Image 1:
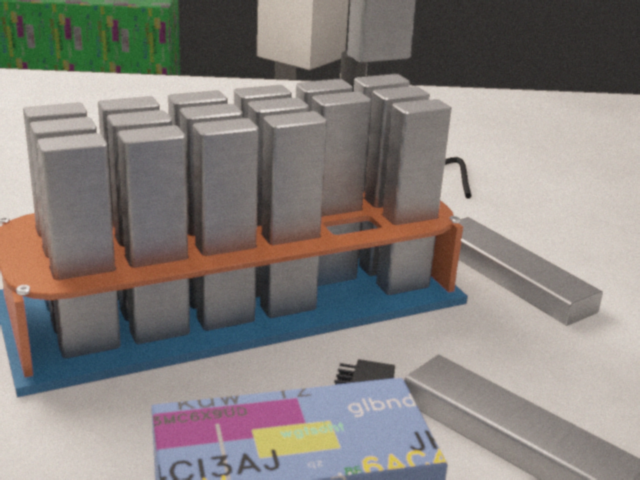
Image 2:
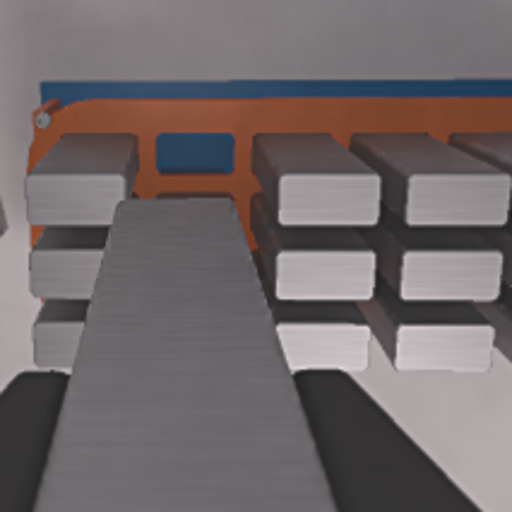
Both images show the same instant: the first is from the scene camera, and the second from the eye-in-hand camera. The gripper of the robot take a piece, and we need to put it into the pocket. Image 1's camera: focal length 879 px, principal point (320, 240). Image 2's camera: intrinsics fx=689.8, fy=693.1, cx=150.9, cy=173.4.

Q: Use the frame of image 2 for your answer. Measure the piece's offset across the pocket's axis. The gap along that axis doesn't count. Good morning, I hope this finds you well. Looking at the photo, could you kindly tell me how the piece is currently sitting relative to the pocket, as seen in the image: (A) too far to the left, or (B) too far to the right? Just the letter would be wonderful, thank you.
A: A
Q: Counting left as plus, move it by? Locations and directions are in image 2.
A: -5.6 mm
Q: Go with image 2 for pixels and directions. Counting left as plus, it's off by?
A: 5.6 mm
